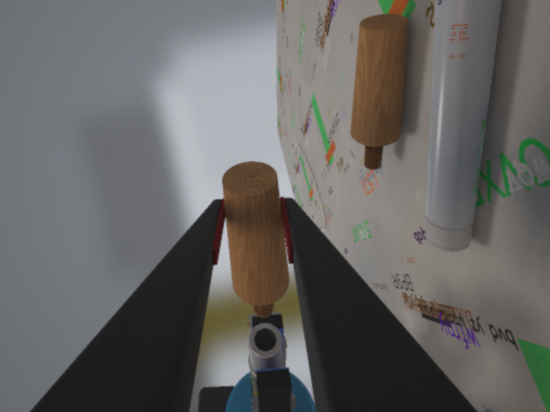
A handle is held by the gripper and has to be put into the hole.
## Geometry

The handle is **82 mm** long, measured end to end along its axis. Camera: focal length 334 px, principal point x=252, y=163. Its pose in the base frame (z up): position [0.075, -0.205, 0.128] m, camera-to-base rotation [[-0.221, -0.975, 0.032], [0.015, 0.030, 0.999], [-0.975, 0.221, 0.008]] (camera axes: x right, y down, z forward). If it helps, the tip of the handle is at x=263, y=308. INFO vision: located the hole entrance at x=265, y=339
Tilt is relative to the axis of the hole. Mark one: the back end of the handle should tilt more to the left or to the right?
right
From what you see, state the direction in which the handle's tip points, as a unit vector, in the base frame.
[-0.79, 0.61, 0.10]
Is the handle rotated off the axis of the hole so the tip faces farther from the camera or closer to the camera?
Closer
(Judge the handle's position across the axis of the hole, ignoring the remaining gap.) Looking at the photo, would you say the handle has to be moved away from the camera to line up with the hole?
No
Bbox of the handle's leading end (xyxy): [254, 299, 273, 317]
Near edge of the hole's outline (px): x=265, y=351
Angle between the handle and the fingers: 74°
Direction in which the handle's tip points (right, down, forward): [0.08, 0.81, 0.58]
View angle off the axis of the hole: 24°
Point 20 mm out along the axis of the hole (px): x=264, y=320
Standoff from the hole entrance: 18 mm
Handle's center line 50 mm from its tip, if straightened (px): x=261, y=243
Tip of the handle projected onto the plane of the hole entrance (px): x=264, y=326
